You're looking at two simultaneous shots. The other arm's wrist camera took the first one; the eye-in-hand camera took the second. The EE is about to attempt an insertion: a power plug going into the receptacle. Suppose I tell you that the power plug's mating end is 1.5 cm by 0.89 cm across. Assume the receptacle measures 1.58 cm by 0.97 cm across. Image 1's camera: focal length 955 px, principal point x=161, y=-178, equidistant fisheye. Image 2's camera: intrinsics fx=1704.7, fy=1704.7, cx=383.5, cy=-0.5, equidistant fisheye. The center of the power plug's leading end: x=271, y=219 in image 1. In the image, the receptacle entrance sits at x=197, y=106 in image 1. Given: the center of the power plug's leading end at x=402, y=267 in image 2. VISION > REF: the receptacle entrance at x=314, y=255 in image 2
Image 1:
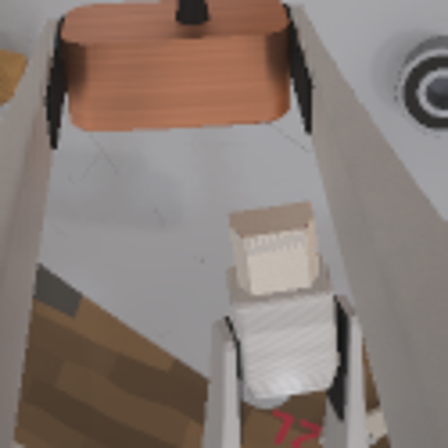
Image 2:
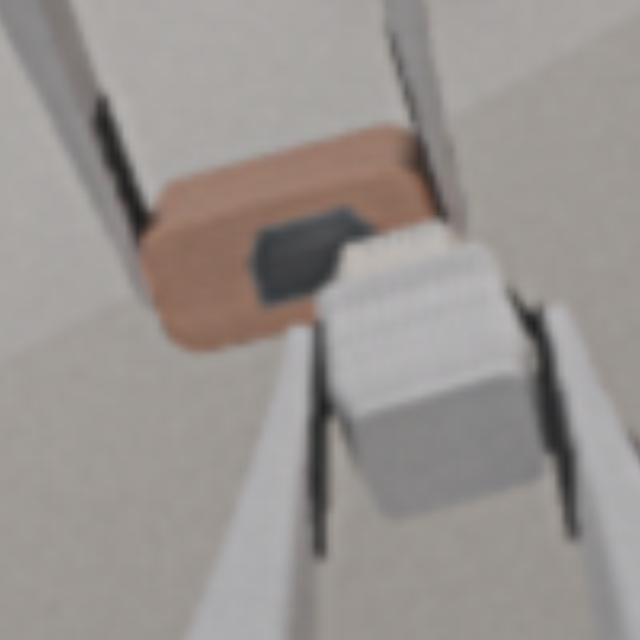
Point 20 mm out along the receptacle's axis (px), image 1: x=201, y=202
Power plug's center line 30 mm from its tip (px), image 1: x=285, y=340
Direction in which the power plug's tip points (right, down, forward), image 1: [-0.14, -0.97, -0.18]
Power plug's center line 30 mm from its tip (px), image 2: x=437, y=396
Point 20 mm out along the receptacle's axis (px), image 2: x=310, y=327
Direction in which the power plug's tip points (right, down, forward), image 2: [-0.10, -0.26, 0.96]
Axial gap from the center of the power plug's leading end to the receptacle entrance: 22 mm
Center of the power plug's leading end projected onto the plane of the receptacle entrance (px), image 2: x=398, y=193
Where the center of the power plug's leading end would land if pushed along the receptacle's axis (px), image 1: x=270, y=115

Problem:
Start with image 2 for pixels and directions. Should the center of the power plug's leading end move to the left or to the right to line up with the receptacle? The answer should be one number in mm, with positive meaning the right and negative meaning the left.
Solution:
-10

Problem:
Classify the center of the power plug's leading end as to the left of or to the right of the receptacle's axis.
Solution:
Right

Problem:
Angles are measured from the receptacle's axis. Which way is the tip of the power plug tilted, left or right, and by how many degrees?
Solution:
Left, 5 degrees

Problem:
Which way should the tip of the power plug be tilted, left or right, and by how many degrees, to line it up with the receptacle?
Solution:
Right, 5 degrees

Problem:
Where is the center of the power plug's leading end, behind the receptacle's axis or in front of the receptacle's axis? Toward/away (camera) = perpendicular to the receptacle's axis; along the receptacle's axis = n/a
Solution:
In front

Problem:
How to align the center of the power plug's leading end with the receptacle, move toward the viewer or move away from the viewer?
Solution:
Away

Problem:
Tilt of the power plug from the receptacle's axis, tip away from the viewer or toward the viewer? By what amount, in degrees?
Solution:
0°

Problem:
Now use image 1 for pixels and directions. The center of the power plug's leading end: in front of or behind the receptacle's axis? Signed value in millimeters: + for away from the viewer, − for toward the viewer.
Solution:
-4
